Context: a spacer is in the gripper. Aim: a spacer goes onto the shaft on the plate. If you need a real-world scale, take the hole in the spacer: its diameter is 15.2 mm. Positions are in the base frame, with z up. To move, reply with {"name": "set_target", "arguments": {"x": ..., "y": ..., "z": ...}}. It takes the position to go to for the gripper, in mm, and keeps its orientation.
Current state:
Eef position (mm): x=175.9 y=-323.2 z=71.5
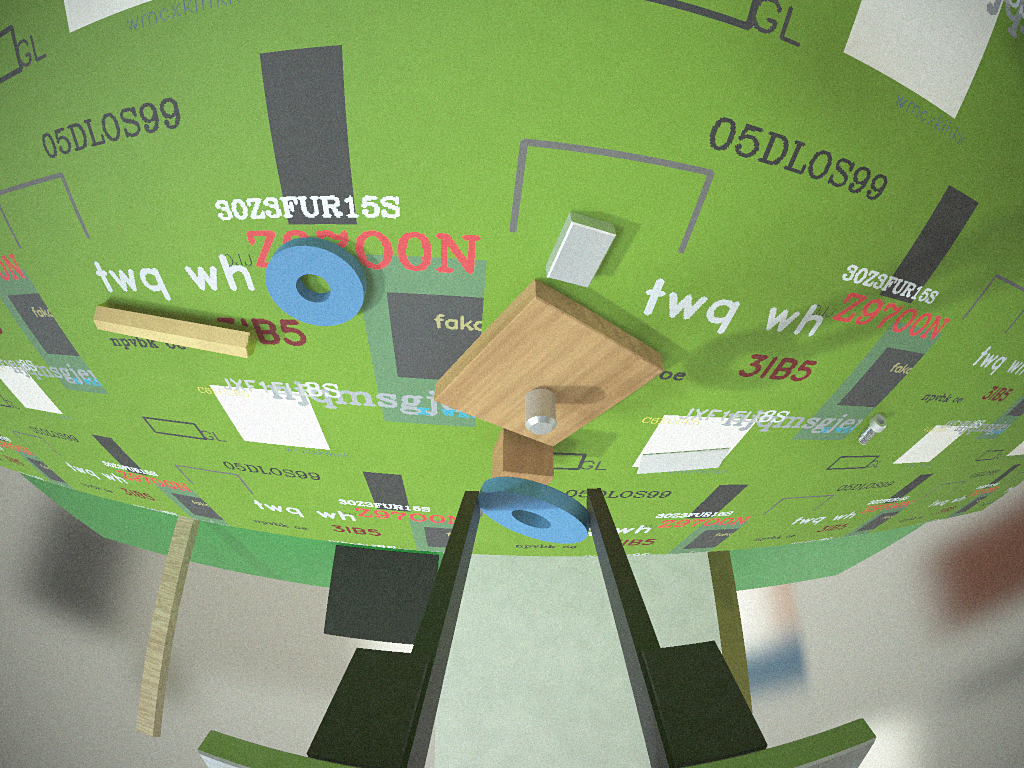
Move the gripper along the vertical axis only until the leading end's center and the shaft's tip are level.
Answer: {"name": "set_target", "arguments": {"x": 175.9, "y": -323.2, "z": 28.8}}
